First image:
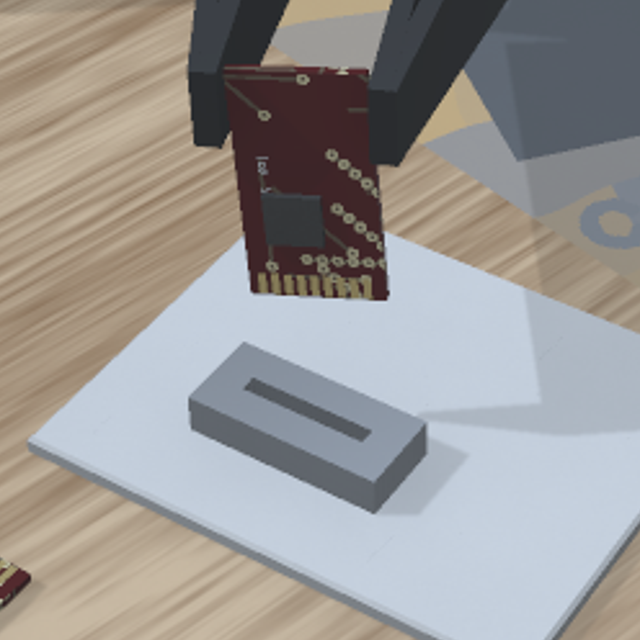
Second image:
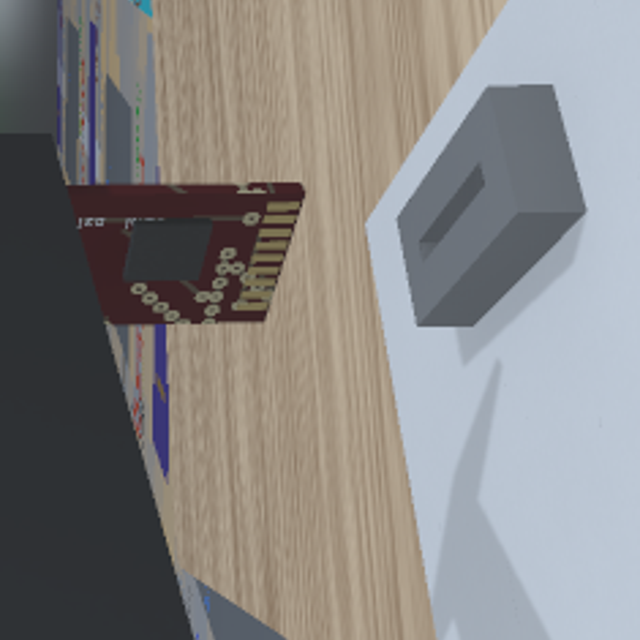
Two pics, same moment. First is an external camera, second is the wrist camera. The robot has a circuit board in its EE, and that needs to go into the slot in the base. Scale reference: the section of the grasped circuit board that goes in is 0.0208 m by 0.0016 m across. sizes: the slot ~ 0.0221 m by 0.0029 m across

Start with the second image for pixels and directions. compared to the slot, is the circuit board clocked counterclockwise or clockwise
counterclockwise

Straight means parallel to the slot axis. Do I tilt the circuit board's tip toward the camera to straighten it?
Yes.

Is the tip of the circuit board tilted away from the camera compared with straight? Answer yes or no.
yes

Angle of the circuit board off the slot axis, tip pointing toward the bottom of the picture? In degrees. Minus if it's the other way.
0
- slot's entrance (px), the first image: [306, 409]
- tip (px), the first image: [320, 295]
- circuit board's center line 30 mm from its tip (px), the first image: [301, 125]
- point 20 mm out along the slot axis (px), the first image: [302, 313]
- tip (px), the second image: [283, 255]
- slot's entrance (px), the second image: [449, 215]
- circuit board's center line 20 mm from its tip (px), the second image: [111, 258]
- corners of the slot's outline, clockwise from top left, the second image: [479, 161], [485, 184], [422, 263], [418, 242]
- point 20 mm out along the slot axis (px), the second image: [276, 216]
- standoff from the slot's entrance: 19.8 mm
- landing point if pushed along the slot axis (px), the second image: [457, 254]
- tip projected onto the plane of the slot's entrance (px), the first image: [323, 390]

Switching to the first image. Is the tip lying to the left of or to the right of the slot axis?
right

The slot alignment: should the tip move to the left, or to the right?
left
